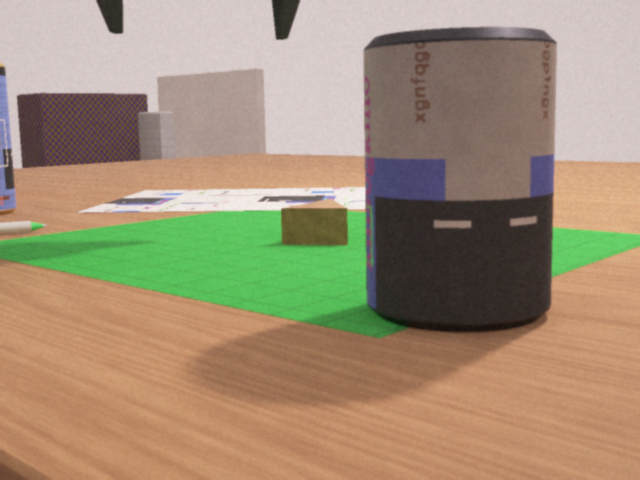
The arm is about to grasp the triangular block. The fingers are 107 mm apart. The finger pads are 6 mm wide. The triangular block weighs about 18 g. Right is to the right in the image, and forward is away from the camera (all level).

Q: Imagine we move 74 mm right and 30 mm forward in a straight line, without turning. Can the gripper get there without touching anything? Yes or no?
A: Yes
